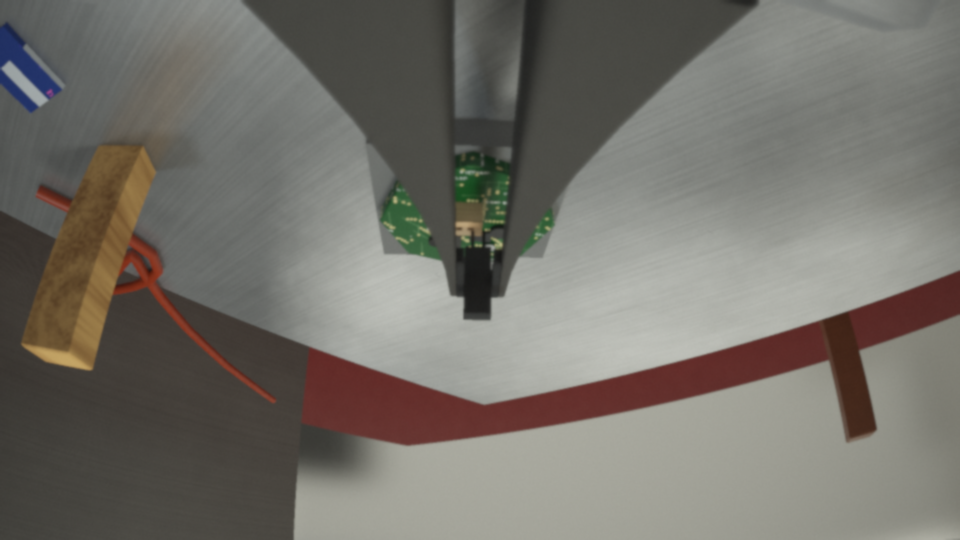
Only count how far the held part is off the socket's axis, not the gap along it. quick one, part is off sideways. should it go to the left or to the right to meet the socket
to the left
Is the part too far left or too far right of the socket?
right
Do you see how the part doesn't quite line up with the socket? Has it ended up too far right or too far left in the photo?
It's ended up too far right.
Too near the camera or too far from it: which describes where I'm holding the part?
Too far from it.
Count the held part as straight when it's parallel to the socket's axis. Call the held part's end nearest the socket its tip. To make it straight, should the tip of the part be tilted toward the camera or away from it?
The tip should be tilted 2° toward the camera.
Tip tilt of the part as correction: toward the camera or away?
As correction, the tip should be tilted 2° toward the camera.
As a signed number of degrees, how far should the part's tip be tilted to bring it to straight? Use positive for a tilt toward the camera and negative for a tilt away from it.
+2°
